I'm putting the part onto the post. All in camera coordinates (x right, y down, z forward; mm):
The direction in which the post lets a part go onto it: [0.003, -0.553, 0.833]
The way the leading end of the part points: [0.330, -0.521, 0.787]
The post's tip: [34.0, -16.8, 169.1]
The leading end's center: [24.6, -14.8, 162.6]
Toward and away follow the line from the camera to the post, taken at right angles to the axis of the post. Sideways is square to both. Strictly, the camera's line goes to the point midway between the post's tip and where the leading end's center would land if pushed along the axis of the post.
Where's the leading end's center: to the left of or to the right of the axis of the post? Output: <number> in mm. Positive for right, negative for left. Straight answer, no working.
-8.1
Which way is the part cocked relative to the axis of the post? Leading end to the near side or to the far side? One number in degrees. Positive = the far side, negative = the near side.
6.9
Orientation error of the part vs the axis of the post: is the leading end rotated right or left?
right
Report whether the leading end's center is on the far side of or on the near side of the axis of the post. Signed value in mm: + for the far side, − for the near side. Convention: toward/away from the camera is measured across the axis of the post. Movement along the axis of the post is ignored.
-4.9
